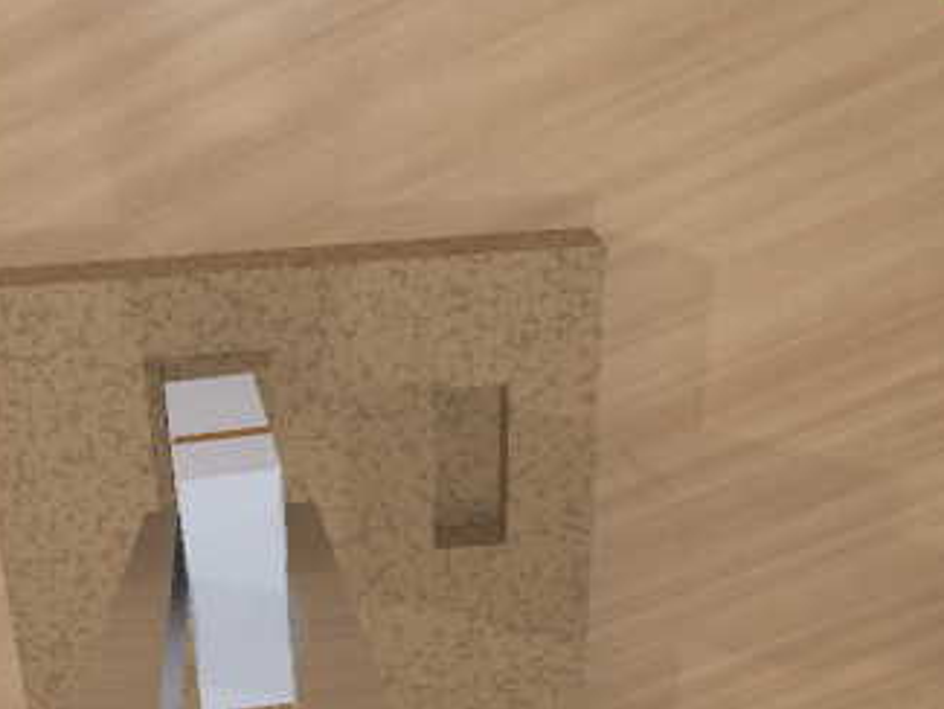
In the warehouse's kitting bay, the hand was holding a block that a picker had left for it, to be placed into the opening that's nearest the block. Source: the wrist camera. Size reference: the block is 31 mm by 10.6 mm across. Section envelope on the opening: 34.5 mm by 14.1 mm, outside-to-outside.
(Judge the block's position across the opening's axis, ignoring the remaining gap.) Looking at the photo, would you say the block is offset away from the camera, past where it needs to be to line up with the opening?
No
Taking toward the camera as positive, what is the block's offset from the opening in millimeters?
5 mm
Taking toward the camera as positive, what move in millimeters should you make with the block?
-5 mm
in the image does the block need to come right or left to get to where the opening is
right
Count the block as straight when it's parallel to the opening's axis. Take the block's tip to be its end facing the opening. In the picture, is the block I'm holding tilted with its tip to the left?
Yes
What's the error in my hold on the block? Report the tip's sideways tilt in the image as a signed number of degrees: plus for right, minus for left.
-6.5°
